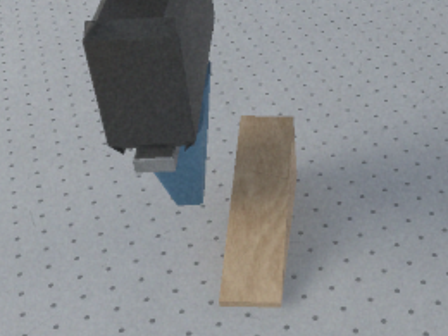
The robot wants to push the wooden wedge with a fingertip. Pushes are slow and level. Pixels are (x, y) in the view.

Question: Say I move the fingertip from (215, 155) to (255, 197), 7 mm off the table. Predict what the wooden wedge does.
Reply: It slides, and turns clockwise by about 5° (seen from above).
